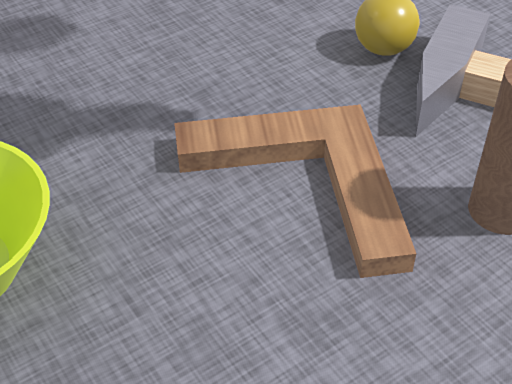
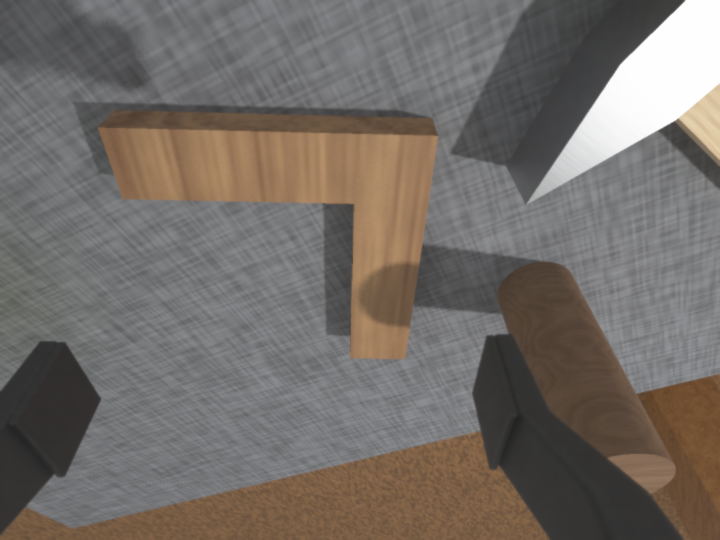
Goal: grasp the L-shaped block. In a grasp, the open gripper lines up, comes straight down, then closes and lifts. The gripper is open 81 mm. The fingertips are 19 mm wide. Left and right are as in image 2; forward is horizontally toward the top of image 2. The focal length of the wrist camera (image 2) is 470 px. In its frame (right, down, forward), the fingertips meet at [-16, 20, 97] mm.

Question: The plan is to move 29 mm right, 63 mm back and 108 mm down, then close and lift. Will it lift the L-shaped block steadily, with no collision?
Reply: Yes

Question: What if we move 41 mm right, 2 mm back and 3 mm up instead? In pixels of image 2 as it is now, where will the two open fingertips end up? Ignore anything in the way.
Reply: [282, 390] and [676, 384]

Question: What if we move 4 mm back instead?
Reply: [93, 383] and [474, 377]
